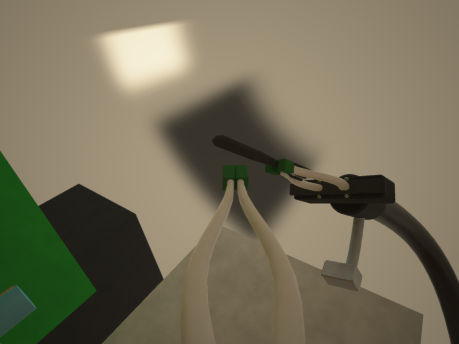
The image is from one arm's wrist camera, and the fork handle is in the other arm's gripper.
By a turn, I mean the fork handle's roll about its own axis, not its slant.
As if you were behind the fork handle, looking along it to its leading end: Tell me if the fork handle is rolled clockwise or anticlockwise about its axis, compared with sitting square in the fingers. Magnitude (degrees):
26 degrees clockwise
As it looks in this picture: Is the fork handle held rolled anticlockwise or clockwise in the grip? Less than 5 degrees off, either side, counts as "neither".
anticlockwise
